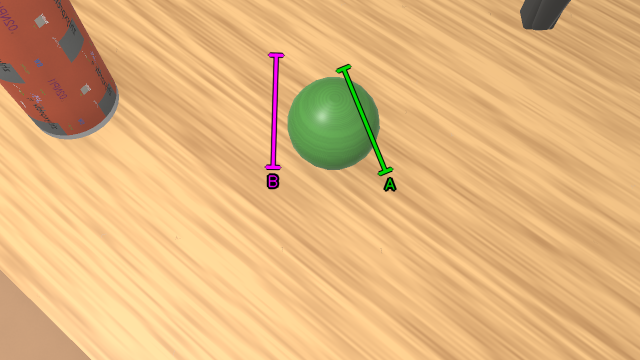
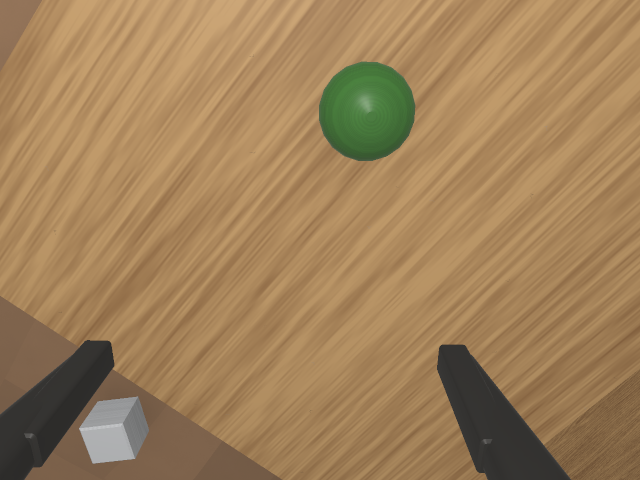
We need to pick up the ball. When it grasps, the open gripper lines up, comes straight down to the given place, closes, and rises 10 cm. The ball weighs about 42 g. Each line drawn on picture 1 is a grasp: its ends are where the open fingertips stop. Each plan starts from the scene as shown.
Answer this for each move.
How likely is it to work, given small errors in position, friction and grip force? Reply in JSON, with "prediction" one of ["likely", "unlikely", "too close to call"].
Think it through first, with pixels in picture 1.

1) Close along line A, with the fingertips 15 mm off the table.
Open fingertips: (343, 68) and (385, 171)
Way in: clear.
The fingers overlap it by 28 mm from their tips.
They only catch its edge, so the first finger pushes it aside.
Answer: {"prediction": "unlikely"}

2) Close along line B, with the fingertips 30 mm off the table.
Open fingertips: (276, 55) and (273, 167)
Way in: clear.
Between the pads: nothing. They close 6 mm to the side of it.
Answer: {"prediction": "unlikely"}
